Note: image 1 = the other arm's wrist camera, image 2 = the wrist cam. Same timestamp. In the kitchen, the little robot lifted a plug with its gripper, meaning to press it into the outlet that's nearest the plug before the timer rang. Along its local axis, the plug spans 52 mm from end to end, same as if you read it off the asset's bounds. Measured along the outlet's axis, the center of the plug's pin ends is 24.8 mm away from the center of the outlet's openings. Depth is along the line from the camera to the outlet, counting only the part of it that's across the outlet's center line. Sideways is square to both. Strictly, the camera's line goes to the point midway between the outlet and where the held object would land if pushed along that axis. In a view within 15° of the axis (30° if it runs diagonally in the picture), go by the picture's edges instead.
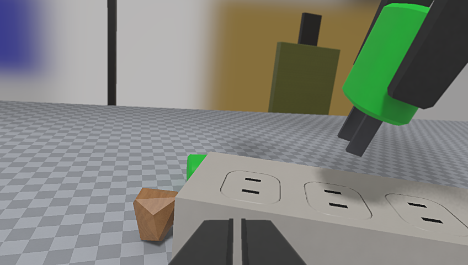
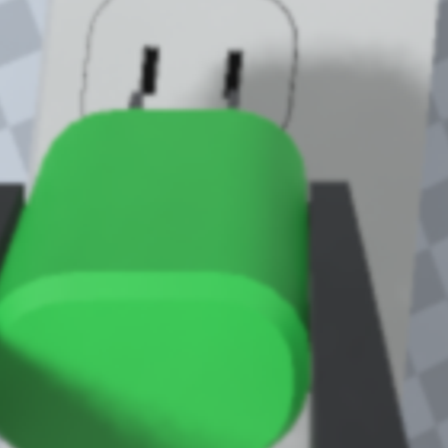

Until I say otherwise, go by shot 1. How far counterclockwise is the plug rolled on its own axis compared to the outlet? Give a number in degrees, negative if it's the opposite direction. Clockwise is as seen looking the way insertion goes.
6

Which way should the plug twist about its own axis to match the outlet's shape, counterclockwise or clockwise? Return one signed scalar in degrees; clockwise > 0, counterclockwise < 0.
6

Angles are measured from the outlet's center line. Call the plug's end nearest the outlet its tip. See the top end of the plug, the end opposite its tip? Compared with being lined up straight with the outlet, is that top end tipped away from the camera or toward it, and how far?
Toward the camera, 5 degrees.

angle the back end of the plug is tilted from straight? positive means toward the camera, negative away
+5°

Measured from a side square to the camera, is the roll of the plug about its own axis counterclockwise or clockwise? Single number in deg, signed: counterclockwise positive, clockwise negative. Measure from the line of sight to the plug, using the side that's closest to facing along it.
26

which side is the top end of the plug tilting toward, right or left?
right

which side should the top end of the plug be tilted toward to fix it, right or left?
left

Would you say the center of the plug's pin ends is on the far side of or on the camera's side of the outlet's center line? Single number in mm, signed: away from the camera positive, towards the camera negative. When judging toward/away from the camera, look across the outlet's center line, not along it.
-3

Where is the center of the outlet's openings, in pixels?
x=335, y=198

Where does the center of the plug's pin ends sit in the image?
x=348, y=146

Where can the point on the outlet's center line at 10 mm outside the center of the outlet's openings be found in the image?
x=339, y=177

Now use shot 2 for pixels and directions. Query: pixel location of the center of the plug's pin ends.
x=186, y=112

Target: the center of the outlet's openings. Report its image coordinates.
x=191, y=72

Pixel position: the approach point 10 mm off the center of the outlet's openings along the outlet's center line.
x=199, y=88

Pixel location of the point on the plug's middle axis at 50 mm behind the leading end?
x=144, y=367

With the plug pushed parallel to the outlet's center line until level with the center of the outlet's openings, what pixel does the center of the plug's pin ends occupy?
x=168, y=71

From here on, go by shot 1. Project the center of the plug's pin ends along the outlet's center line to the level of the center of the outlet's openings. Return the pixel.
x=336, y=202

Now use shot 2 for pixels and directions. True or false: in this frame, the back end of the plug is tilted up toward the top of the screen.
False
